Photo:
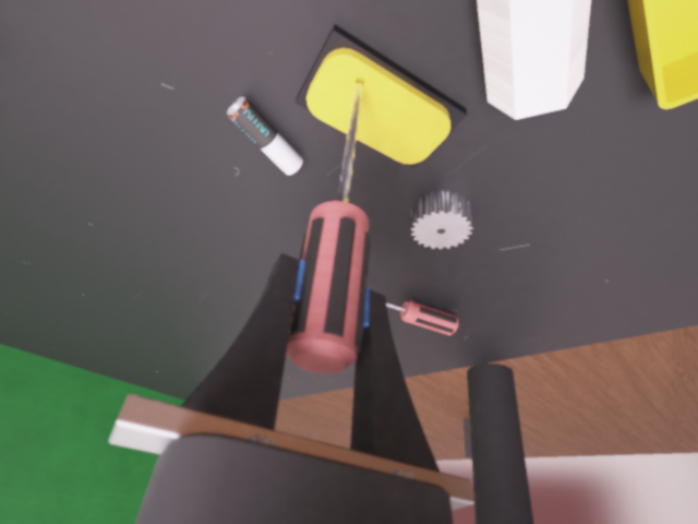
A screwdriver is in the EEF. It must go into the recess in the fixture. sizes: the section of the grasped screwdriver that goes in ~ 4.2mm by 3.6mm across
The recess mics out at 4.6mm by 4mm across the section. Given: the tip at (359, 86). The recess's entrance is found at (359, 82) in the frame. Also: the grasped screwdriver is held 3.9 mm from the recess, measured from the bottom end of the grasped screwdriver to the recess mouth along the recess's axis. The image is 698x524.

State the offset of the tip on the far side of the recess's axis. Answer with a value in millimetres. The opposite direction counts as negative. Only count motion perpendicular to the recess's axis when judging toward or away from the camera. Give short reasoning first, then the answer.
Tip at (359, 86), recess at (359, 82)
Gap along the axis ≈ 3.9 mm
Pushed straight in, it lands at (359, 82)
Its miss has a component of 0.1 px farther from the camera
Scale that way ≈ 1.9 px/mm
Offset = 0.1 / 1.9 = 0.1 mm
Answer: 0.1
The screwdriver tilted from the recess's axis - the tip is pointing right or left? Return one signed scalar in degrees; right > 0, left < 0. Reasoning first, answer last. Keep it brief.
Tip at (359, 86)
50 mm back along its center line: (349, 156)
If it were straight, that would be at (348, 156)
The difference has a component of 0.2 px right
At about 2.41 px/mm, that's 0.2 / 2.41 = 0.1 mm
Its rear end leans asin(0.1 / 50) = 0° that way
Answer: 0
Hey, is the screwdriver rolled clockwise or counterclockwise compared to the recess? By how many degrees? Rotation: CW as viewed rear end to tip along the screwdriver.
Can't tell exactly from this view: somewhere between 10° clockwise and 22° counterclockwise. I'd look again from closer, or from another side.
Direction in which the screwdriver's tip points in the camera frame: [0.10, -0.82, 0.56]
